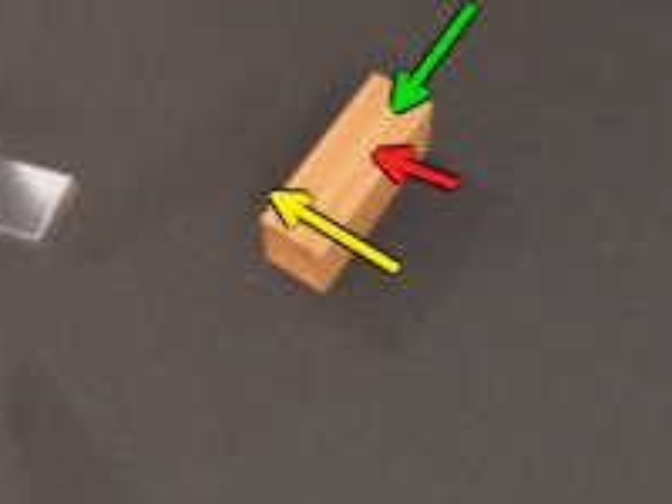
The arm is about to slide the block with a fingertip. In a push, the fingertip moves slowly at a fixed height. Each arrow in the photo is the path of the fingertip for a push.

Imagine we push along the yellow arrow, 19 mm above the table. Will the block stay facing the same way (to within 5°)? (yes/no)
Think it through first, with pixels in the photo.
The push goes from (394, 267) to (276, 196).
In the photo, it goes mostly left.
The center of mass is at (349, 181). Projected to the push's height, it's at (349, 176).
The push's line passes below the center of mass.
Pushing left, below the center of mass, turns it clockwise.
Answer: no
